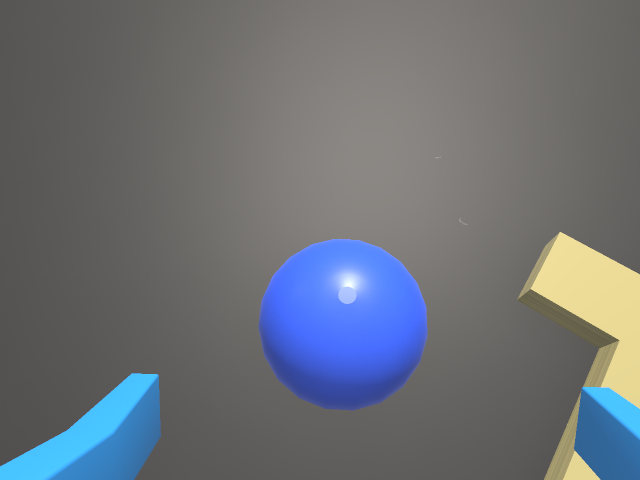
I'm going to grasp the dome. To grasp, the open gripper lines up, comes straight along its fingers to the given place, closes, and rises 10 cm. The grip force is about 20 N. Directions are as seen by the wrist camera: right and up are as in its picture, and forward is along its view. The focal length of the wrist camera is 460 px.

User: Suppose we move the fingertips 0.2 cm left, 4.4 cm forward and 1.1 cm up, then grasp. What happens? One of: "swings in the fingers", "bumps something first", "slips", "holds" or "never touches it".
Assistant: slips

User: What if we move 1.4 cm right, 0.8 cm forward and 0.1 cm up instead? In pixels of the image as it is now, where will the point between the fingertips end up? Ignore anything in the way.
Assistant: [425, 396]

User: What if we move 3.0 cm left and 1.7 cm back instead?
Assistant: [203, 449]

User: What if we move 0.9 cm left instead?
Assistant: [323, 412]
